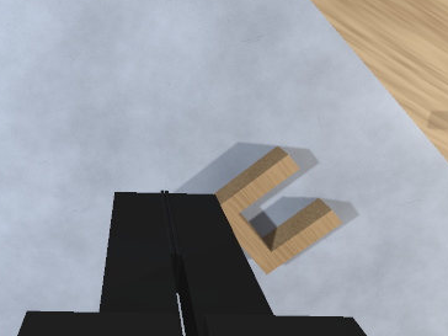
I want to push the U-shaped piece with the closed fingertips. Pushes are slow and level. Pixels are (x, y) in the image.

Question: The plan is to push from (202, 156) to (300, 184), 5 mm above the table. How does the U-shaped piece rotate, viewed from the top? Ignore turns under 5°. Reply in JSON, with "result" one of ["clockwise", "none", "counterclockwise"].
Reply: {"result": "clockwise"}

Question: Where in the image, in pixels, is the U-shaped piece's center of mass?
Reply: (265, 216)

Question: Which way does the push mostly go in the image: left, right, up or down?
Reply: right
